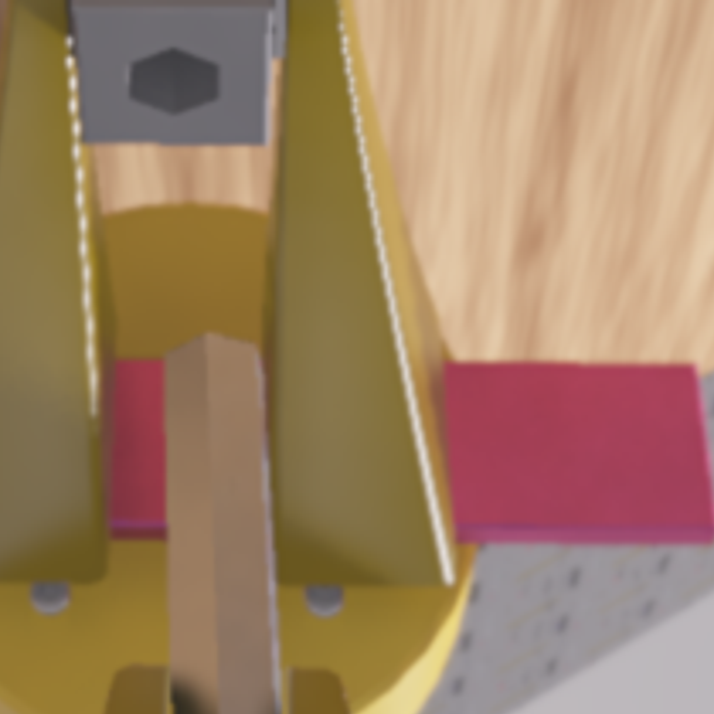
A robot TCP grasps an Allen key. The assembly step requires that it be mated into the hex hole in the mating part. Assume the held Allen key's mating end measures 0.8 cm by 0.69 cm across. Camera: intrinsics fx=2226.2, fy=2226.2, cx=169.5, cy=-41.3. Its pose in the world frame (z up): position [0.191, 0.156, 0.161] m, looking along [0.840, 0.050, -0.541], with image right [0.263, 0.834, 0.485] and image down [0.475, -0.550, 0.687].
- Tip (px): [213, 359]
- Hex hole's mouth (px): [173, 81]
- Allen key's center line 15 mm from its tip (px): [220, 534]
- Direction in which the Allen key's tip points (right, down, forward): [-0.02, -0.70, 0.72]
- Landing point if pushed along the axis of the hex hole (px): [214, 117]
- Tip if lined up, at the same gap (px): [168, 325]
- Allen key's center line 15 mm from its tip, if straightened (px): [212, 537]
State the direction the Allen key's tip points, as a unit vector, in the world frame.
[0.26, 0.40, -0.88]
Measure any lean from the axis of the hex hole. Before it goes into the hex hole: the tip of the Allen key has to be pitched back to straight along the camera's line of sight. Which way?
Toward the lens
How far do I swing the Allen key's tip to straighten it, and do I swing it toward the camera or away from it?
1.6°, toward the camera
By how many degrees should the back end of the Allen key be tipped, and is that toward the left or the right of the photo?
2.0°, toward the left.
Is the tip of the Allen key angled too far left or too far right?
Too far left
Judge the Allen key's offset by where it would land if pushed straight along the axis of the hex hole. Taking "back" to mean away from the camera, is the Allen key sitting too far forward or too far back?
too far back
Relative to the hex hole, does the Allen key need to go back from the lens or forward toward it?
Forward toward the lens, 4.4 mm.
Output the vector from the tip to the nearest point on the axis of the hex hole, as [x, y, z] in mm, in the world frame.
[-5.0, -1.3, -2.1]
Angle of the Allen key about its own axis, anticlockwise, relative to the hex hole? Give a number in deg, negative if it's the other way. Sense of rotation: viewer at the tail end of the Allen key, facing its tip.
8.6
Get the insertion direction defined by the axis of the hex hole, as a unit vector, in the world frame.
[0.25, 0.44, -0.86]
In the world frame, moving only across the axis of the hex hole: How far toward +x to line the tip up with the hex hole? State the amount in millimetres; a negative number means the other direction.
-5.0
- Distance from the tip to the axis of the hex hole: 5.6 mm
